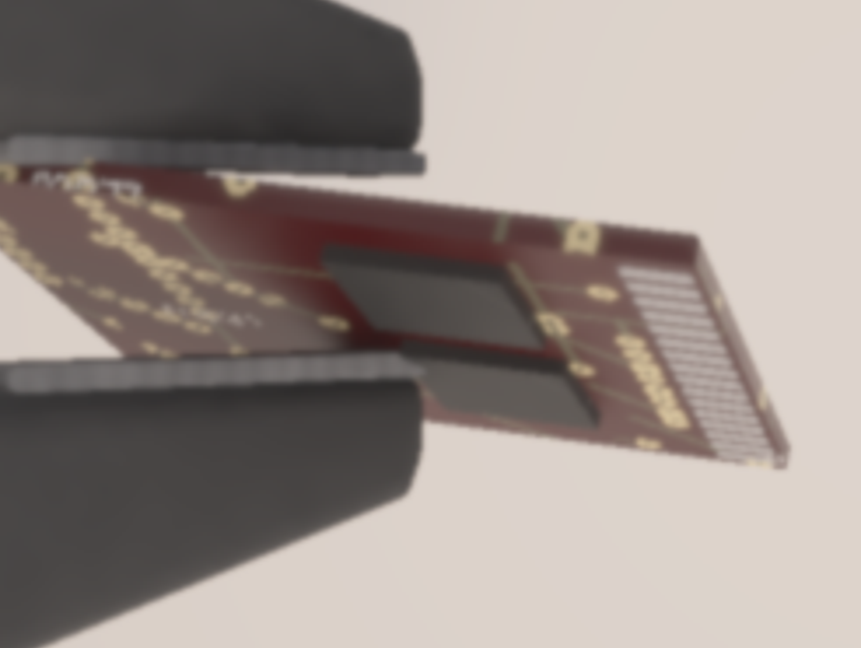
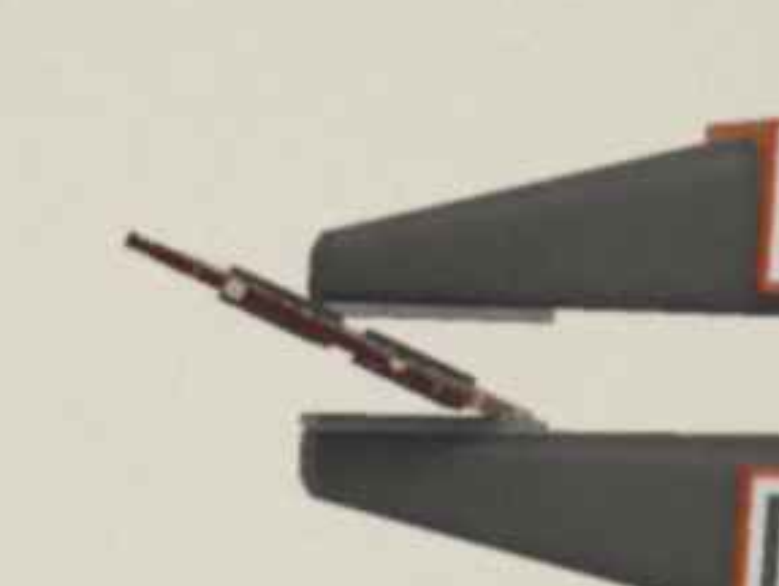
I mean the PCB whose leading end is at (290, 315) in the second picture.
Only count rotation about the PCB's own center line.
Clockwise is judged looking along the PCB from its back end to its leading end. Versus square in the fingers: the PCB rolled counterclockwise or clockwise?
Counterclockwise
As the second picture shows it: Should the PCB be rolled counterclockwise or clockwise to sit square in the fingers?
Counterclockwise
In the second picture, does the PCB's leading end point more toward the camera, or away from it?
Toward
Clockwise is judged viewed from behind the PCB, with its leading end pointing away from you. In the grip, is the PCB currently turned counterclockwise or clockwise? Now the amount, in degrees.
Counterclockwise, 21°
